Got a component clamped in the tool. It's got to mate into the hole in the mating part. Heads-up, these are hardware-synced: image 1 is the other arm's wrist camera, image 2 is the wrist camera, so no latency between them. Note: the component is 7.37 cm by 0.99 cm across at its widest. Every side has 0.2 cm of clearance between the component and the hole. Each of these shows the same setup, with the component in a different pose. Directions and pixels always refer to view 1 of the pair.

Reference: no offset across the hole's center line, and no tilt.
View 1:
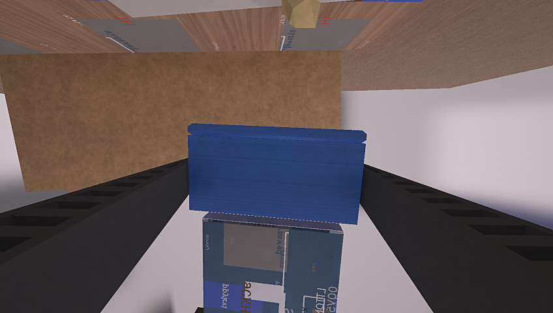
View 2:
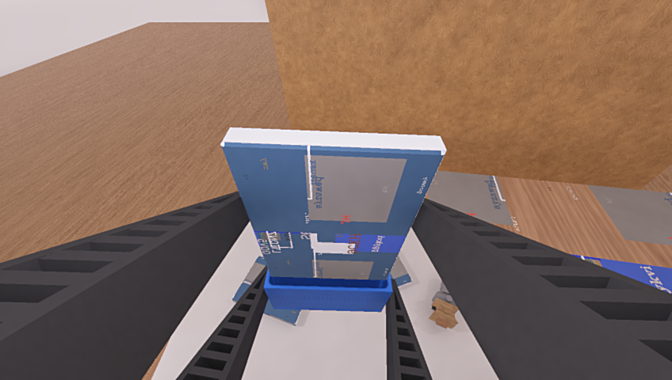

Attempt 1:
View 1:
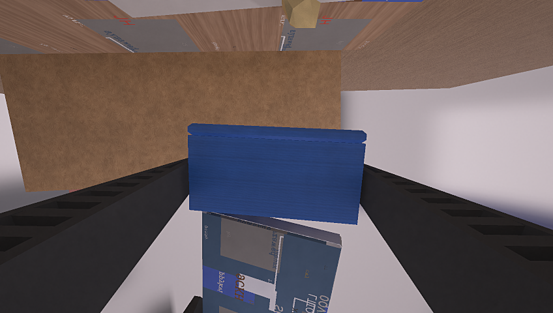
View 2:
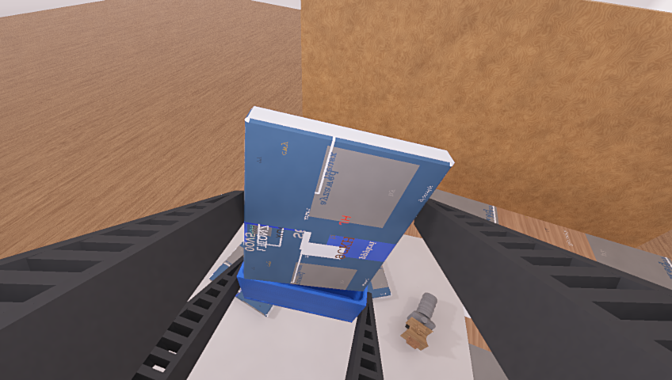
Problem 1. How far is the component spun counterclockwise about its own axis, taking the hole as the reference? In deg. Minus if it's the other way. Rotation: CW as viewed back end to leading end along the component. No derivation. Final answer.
+9
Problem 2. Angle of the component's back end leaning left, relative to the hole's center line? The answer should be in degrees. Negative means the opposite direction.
+3
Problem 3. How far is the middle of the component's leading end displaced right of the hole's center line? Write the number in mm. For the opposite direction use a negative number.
-2
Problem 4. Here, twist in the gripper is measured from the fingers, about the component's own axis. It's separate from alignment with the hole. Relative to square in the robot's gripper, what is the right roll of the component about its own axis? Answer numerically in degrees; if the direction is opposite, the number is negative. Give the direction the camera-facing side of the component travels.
-2
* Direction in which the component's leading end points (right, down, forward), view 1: [0.10, -0.96, -0.27]
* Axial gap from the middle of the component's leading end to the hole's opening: 5 mm
